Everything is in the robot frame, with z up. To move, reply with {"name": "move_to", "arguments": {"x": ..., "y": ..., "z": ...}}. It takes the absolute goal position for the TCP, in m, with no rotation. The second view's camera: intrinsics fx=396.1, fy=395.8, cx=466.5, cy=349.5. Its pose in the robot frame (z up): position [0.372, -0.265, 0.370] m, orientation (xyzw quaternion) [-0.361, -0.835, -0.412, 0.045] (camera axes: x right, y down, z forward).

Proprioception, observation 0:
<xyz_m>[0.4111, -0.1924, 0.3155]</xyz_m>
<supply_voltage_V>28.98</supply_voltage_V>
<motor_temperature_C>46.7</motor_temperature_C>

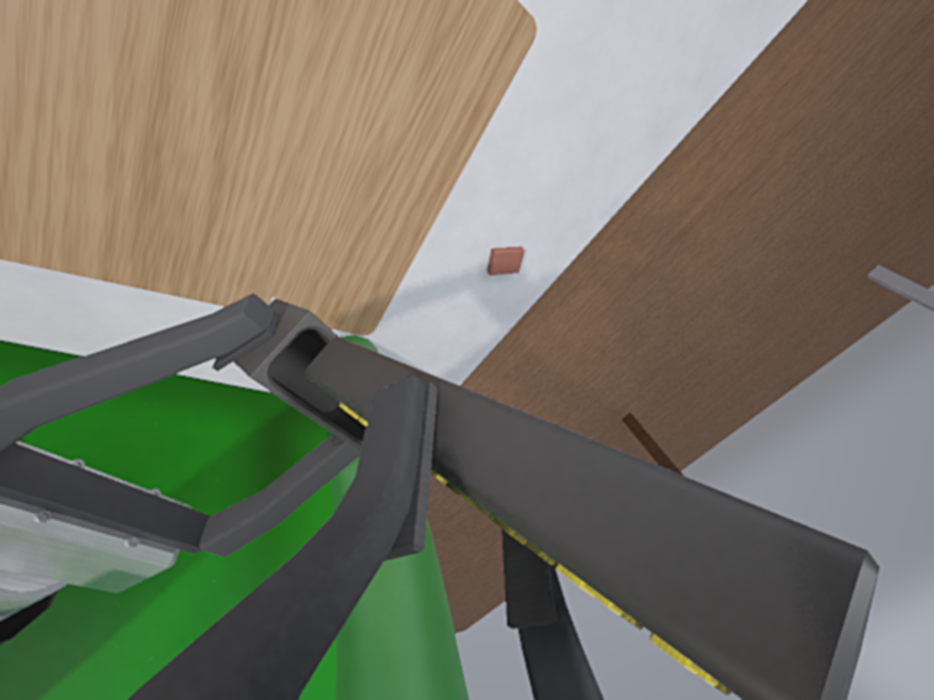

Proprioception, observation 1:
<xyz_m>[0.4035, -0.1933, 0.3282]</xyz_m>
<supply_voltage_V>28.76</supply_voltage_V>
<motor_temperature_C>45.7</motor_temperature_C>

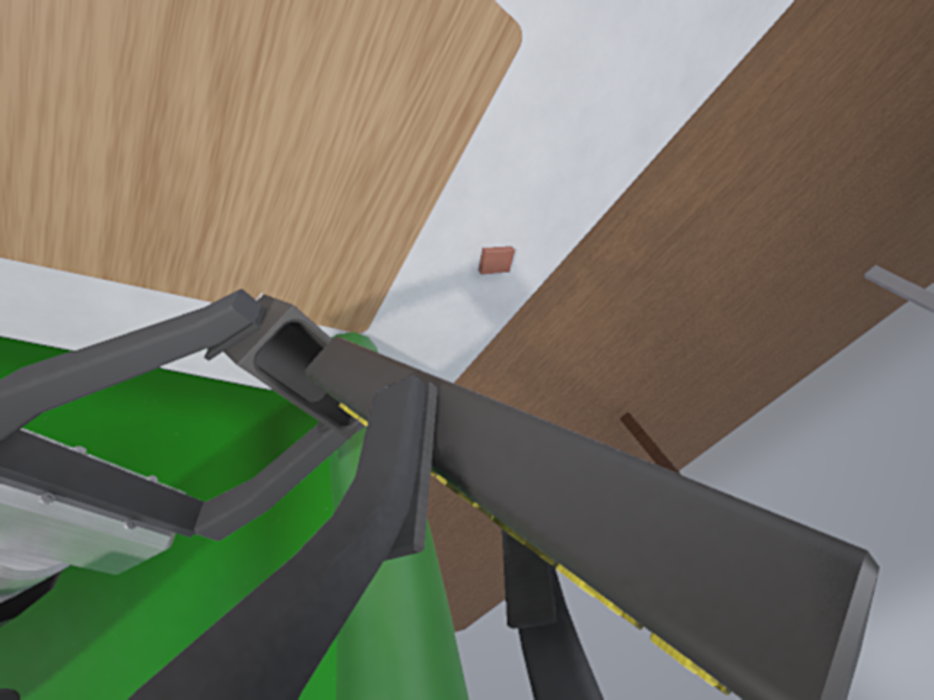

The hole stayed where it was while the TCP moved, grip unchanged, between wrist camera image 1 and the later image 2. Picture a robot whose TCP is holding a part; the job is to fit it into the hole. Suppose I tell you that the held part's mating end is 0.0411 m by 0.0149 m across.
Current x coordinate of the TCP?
0.4035
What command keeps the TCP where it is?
{"name": "move_to", "arguments": {"x": 0.4035, "y": -0.1933, "z": 0.3282}}
